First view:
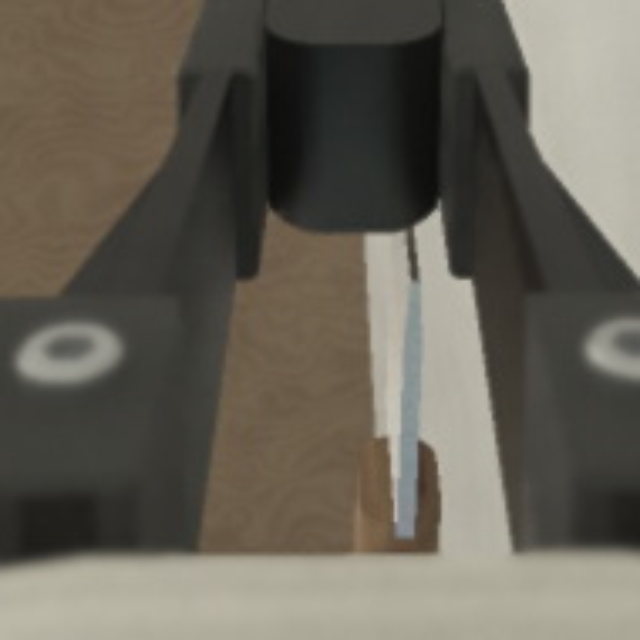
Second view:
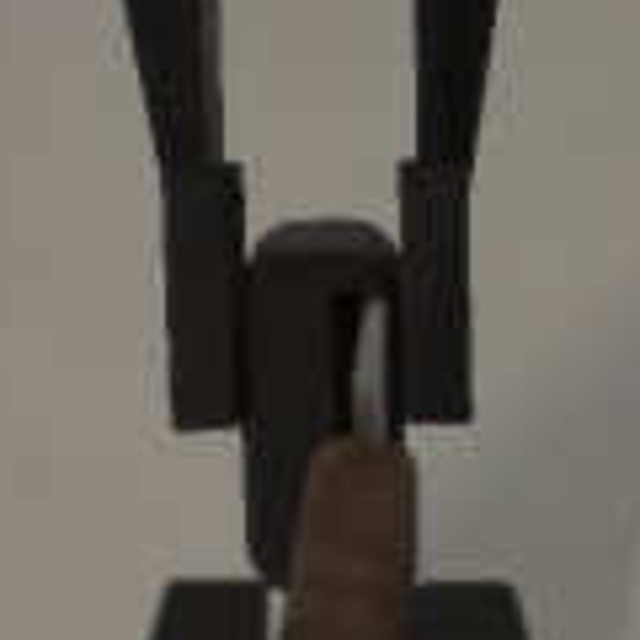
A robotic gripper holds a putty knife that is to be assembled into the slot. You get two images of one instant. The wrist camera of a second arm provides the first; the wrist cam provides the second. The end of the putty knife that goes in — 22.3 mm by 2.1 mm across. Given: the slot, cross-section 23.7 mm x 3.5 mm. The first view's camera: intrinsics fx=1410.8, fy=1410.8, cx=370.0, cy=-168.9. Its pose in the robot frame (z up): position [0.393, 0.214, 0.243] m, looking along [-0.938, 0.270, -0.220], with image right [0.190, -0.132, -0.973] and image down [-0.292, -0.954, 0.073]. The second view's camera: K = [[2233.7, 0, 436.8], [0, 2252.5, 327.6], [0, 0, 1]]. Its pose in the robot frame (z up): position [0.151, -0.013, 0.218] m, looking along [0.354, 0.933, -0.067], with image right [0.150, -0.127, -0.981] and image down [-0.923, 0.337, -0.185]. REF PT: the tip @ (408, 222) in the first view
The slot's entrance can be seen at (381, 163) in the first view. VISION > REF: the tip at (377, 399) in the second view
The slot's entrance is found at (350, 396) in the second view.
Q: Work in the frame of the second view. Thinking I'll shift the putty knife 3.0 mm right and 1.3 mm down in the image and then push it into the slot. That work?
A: Not yet. That move goes the wrong way. Swing the putty knife's back end 2.5 degrees up in the image, pivoting on its tip. Move the putty knife 3.0 mm left and 1.3 mm down in the image. Then push it straight in.
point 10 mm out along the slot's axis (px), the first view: (381, 240)
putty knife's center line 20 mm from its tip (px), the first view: (403, 367)
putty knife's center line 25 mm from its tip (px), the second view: (368, 472)
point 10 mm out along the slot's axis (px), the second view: (348, 419)
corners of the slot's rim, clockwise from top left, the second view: (331, 291), (362, 290), (369, 500), (338, 501)
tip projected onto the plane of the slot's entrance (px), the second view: (377, 384)
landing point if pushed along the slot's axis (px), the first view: (409, 168)
